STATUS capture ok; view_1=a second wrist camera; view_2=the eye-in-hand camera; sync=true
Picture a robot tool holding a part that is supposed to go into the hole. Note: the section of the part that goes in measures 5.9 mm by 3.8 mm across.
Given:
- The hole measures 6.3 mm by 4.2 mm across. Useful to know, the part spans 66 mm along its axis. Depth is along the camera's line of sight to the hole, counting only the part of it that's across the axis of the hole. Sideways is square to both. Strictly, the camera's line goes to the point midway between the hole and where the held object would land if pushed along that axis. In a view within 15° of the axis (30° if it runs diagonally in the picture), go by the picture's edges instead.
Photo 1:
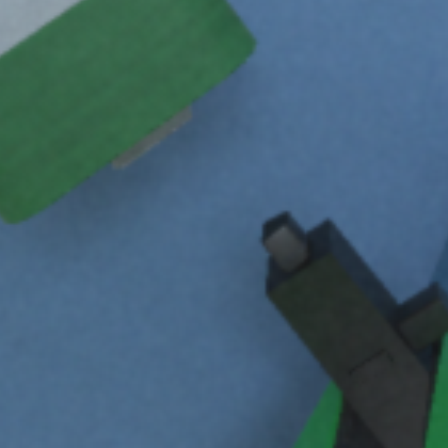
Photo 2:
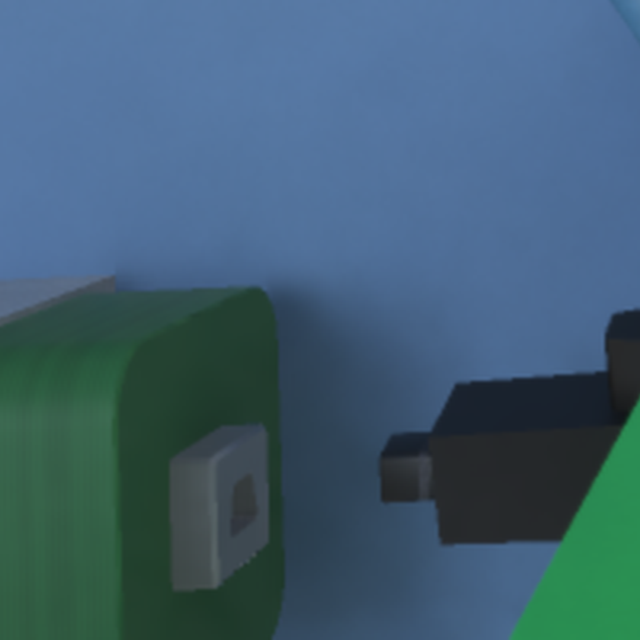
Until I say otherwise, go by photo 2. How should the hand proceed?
Twist the part 14° clockwise, as seen from its back end. Move the part 2 mm down in the image and 11 mm away from the camera. Then push it straight in.
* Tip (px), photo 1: x=274, y=225
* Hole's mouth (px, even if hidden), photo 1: x=152, y=132
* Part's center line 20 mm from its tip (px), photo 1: x=370, y=345
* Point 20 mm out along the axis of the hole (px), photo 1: x=250, y=256
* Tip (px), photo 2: x=388, y=465
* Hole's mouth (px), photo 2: x=243, y=503
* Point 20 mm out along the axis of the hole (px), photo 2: x=479, y=493
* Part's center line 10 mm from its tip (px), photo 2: x=513, y=458
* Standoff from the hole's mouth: 15 mm
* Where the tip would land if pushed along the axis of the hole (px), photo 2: x=197, y=473
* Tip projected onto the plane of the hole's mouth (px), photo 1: x=196, y=124
